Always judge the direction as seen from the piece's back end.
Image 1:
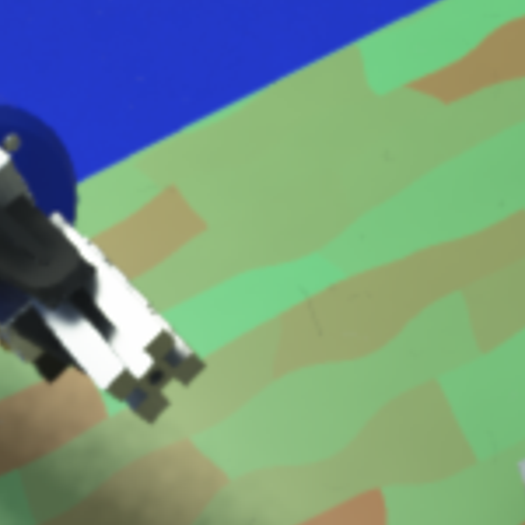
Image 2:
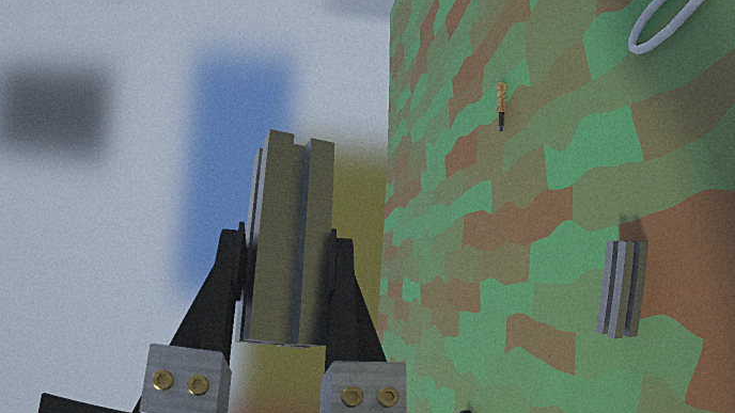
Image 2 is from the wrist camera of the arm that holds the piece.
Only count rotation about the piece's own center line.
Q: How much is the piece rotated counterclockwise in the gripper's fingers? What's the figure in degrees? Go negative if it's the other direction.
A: -15
